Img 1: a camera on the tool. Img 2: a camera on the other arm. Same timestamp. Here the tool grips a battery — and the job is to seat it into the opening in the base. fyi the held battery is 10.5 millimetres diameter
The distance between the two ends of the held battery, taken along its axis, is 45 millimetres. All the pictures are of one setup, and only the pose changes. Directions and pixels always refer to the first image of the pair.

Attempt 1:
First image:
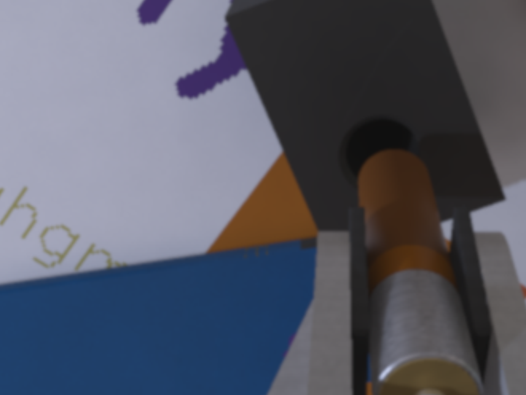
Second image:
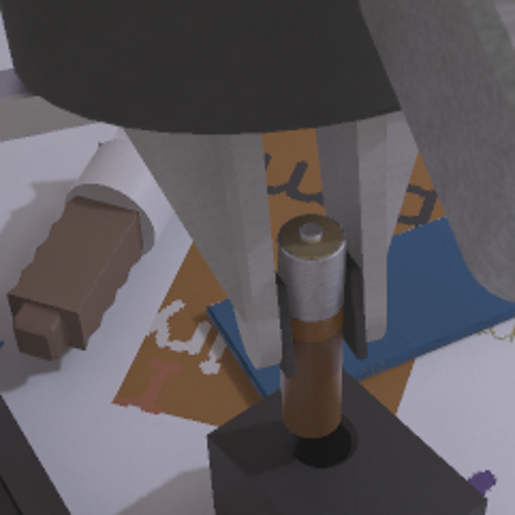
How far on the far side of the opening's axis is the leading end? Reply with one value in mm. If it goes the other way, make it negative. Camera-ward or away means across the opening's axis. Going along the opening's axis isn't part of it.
+1.6
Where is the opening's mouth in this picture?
(383, 156)
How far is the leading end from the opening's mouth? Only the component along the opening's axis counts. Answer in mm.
5.3 mm

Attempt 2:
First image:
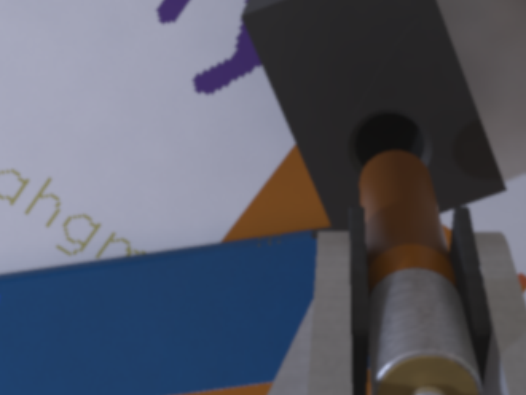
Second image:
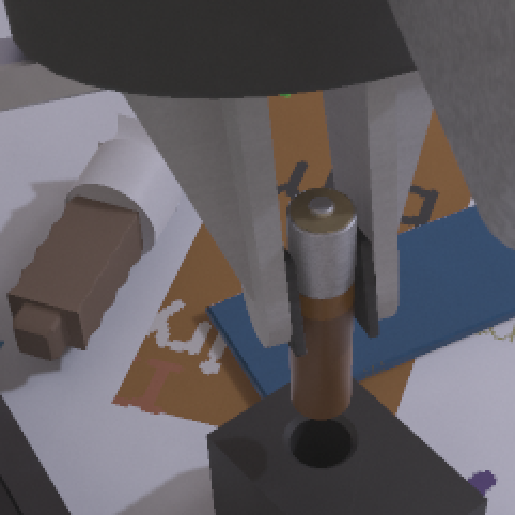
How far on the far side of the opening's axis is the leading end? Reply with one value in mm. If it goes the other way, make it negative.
0.0
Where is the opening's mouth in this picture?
(390, 148)
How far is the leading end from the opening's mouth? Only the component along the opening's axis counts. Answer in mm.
11.9 mm

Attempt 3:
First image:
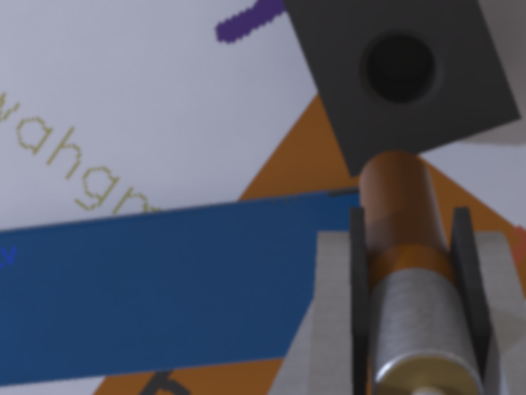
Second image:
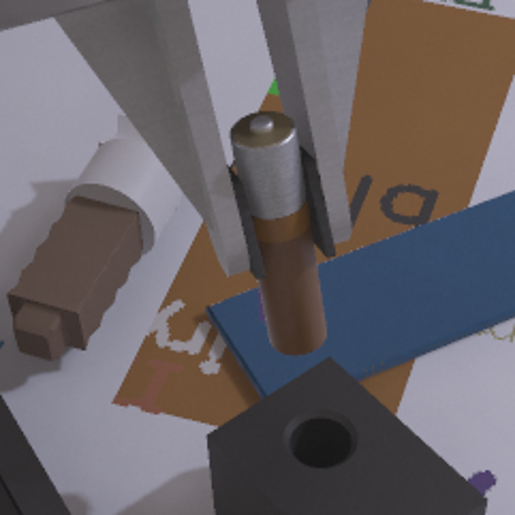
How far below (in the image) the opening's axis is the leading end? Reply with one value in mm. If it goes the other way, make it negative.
+14.5
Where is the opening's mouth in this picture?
(401, 70)
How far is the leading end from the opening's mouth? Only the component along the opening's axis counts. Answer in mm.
11.9 mm

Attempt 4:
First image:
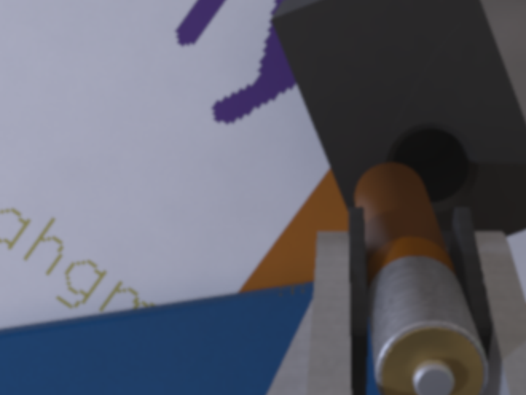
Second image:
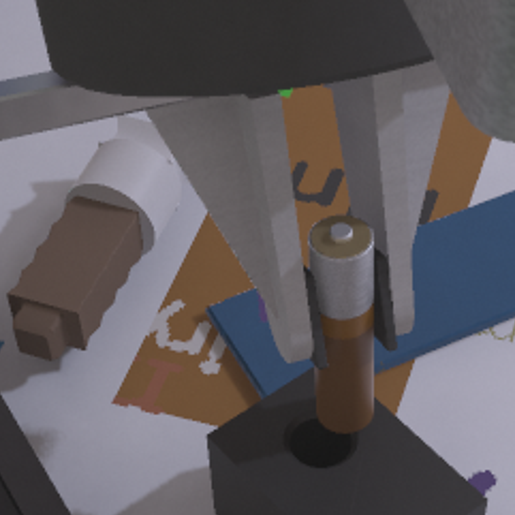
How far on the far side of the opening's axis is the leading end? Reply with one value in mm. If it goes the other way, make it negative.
+2.4
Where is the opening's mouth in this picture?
(431, 168)
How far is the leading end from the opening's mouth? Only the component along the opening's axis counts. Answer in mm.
0.3 mm

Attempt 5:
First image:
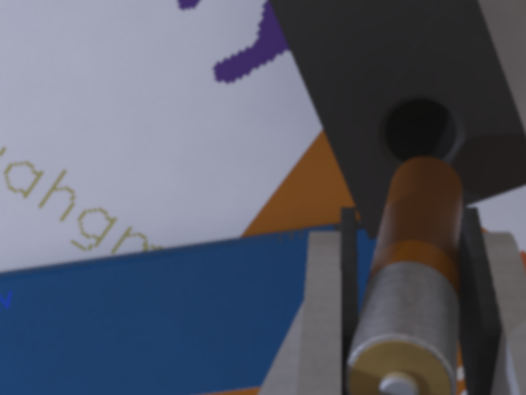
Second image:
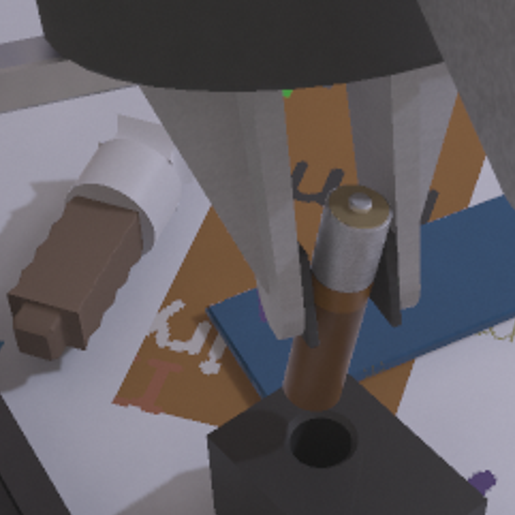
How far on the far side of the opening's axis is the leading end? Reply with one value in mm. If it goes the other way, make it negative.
+4.8
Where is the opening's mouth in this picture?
(421, 135)
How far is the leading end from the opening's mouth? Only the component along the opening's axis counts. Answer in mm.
8.2 mm

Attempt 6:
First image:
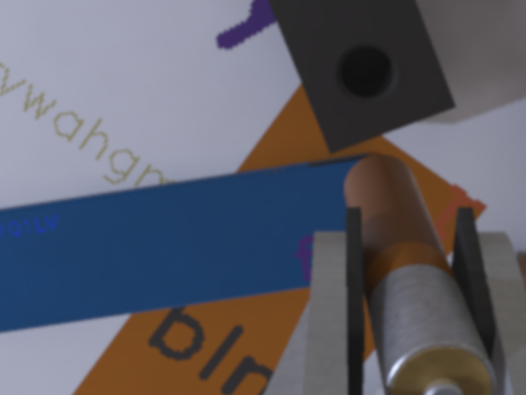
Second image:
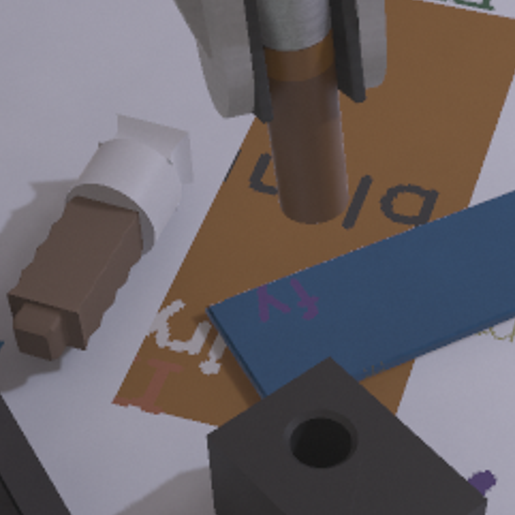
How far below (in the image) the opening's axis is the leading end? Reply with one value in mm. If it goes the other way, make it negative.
+3.6
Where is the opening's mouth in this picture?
(367, 73)
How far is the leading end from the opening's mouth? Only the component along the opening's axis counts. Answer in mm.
54.3 mm
